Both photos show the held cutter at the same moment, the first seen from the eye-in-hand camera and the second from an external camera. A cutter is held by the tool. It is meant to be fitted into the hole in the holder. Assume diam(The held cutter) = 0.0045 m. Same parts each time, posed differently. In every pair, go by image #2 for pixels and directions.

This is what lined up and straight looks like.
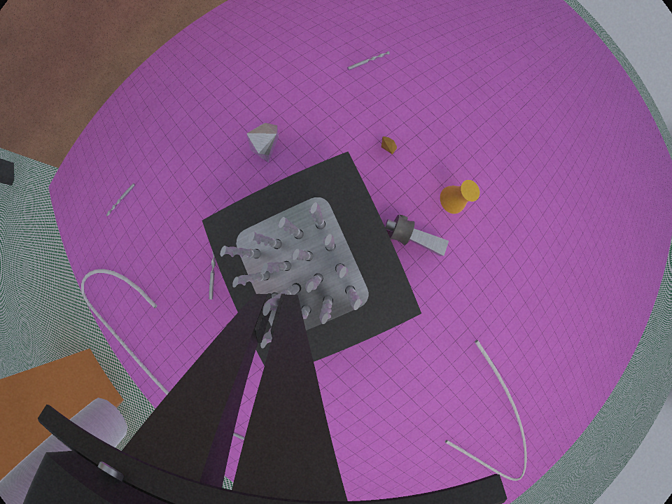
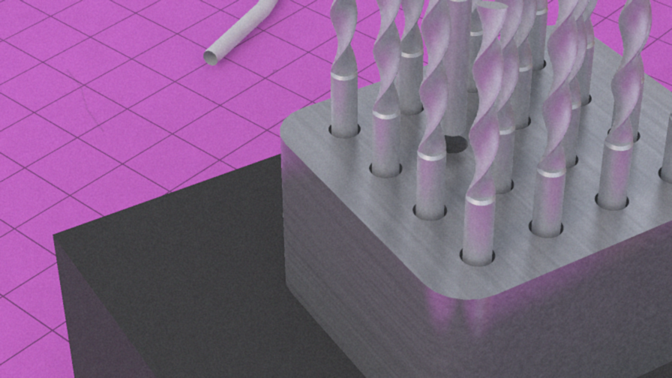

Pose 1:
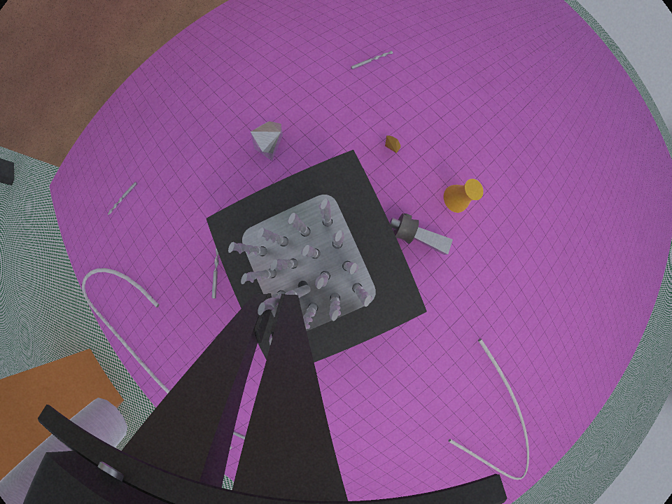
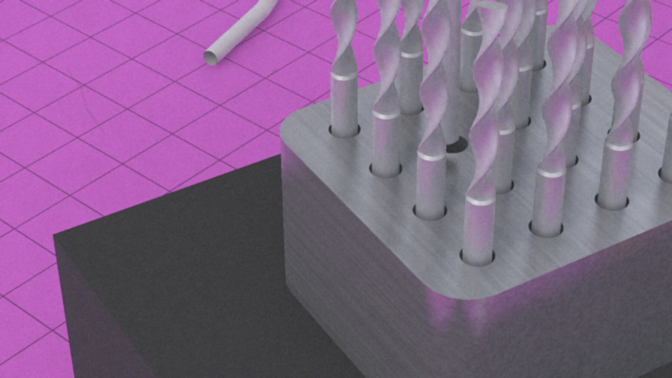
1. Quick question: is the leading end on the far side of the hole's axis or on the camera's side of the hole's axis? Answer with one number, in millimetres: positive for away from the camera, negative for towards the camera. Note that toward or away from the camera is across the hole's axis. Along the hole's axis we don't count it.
-2.5
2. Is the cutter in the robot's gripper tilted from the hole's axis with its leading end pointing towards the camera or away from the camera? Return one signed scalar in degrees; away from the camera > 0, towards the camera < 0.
-7
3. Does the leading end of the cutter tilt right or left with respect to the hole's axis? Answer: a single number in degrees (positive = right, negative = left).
1

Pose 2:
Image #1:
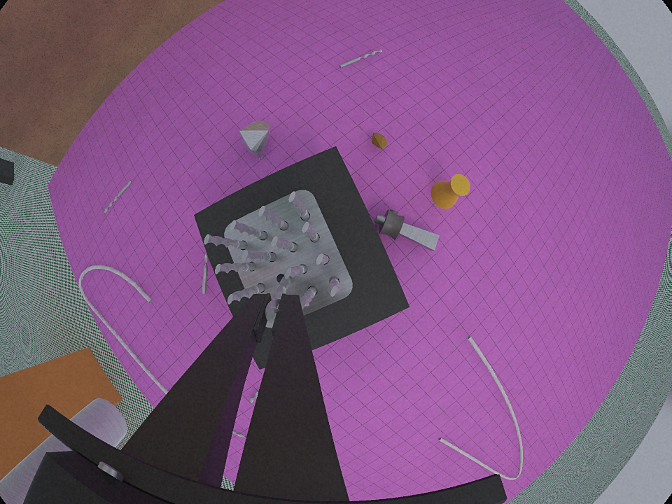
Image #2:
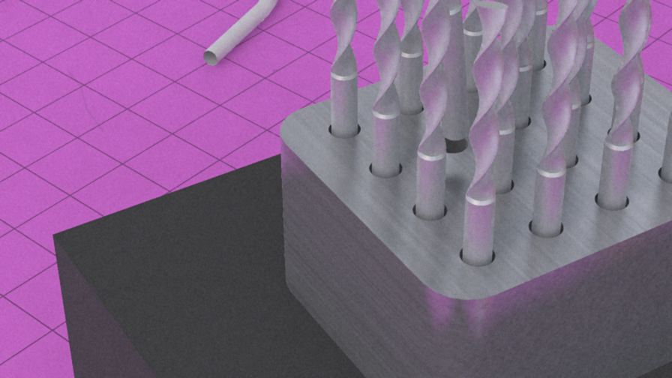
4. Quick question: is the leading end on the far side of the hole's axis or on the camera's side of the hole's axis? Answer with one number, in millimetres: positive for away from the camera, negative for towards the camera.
-3.7
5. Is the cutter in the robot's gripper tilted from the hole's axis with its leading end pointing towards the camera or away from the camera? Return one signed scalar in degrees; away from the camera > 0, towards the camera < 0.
7
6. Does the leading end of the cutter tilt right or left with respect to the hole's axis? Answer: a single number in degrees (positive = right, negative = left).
5
